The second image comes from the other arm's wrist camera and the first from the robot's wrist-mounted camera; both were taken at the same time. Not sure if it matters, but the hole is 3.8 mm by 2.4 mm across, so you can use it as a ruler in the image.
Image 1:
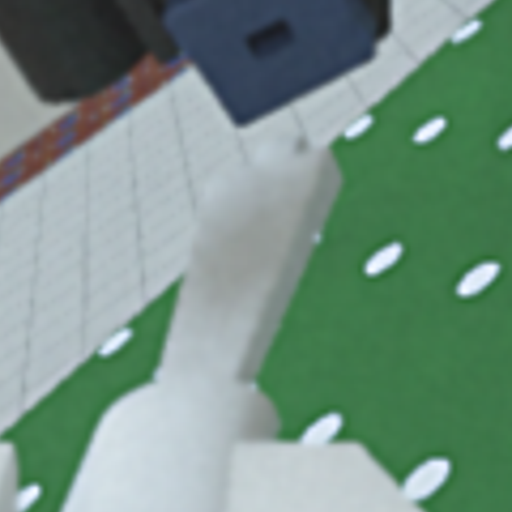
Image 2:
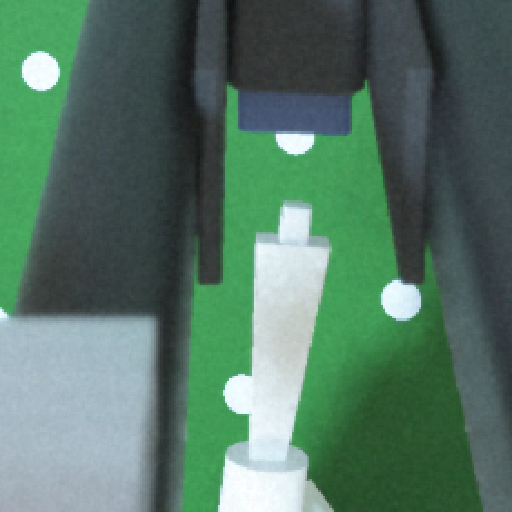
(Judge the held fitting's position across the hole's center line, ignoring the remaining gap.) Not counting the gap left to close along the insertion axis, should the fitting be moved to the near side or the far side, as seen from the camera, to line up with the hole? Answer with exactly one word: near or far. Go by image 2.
near
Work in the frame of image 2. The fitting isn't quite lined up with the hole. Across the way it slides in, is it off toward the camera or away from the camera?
away
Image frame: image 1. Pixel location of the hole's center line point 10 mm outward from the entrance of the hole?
(265, 101)
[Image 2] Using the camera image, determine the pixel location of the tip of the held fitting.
(297, 205)
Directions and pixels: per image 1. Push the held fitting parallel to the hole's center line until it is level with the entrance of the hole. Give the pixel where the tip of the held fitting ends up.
(290, 63)
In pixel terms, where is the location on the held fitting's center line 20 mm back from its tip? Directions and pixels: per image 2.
(278, 360)
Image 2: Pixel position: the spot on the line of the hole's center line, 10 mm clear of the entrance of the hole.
(295, 189)
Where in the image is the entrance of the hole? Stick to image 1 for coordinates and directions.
(270, 39)
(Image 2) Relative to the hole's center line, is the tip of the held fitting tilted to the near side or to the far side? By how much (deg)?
6.1° to the far side
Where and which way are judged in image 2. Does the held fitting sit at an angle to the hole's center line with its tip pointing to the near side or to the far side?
Far side
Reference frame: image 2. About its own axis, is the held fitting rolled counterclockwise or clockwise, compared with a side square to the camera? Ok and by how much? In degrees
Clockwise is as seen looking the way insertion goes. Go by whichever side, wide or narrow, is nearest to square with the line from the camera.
Unclear from this view: probably between 41.0° clockwise and 4.0° clockwise. I'd look again from closer, or from another side.
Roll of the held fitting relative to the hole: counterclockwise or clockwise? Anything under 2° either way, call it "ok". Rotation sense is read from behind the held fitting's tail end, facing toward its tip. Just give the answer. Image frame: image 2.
Clockwise
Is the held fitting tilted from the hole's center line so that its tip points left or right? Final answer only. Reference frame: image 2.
Right
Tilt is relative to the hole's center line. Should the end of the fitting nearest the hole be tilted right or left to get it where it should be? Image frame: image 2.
left
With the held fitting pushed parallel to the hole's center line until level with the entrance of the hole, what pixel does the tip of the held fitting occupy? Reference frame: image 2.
(299, 103)
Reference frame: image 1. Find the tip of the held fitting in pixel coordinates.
(285, 151)
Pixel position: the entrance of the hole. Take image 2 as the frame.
(296, 112)
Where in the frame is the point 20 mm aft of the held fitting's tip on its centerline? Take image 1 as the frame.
(231, 305)
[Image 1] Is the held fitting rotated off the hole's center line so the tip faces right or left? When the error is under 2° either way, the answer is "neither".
Right
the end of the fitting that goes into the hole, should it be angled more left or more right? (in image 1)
left
